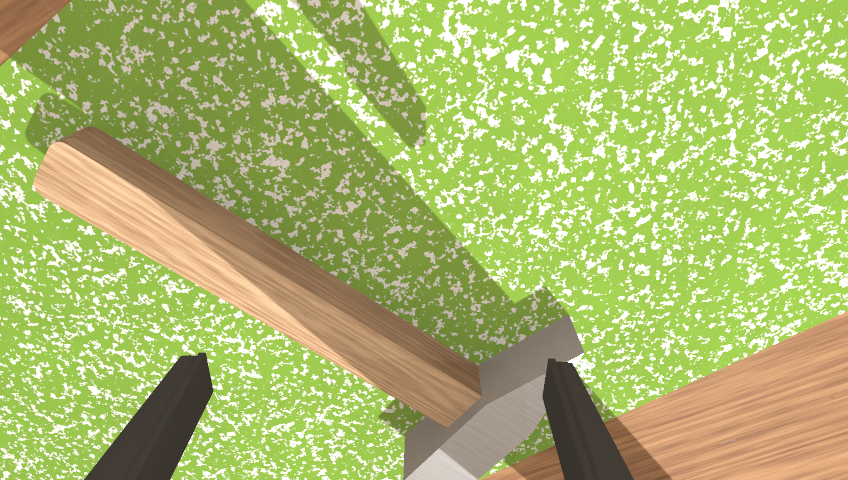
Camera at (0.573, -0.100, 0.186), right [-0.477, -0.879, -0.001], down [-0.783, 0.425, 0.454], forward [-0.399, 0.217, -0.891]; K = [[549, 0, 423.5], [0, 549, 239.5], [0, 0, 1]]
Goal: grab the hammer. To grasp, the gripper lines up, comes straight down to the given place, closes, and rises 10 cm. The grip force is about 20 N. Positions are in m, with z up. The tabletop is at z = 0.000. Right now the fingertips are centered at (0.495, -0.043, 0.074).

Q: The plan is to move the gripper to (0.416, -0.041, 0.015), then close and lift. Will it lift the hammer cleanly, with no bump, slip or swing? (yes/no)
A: yes

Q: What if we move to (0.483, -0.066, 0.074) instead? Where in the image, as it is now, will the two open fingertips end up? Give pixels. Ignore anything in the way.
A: (307, 369) and (641, 375)

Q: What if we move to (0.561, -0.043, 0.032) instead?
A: (113, 107) and (423, 113)

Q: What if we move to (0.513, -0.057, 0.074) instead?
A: (206, 298) and (566, 305)

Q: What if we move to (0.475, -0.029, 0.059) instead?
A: (232, 397) and (516, 402)
